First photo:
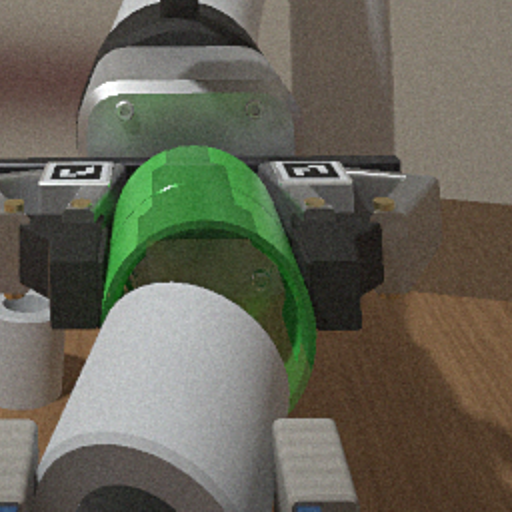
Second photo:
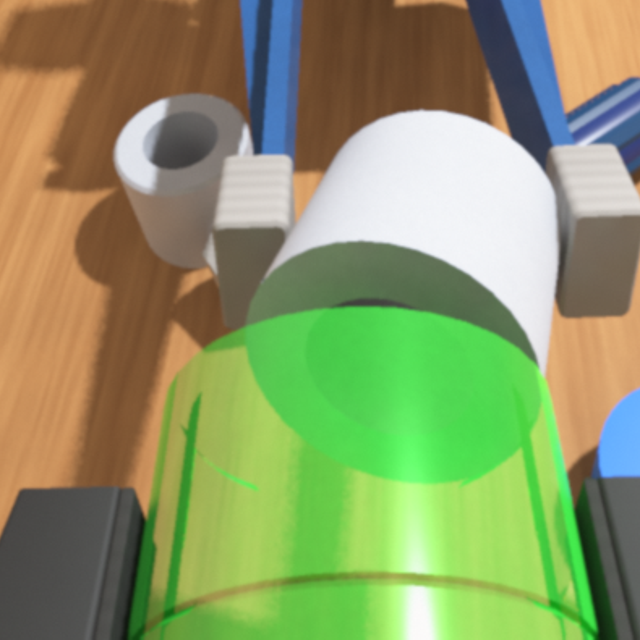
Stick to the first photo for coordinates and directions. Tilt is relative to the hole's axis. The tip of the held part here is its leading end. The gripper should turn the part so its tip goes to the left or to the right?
So the tip goes to the left.
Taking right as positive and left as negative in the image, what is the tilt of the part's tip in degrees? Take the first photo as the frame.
17°
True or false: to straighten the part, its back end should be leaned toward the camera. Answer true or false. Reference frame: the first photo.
true
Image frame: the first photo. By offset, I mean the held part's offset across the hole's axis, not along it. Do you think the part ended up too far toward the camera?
No
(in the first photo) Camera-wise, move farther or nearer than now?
Nearer
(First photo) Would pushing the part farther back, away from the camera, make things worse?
Yes
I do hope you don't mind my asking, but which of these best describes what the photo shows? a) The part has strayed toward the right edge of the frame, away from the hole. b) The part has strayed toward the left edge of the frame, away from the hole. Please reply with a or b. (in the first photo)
b
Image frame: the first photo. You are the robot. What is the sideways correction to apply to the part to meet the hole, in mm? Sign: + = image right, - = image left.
+3.6 mm
